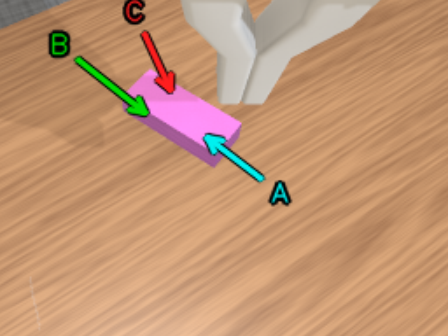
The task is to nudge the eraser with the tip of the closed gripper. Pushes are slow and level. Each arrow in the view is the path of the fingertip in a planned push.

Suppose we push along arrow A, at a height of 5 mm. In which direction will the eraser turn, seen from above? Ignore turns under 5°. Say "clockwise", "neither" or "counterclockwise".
neither
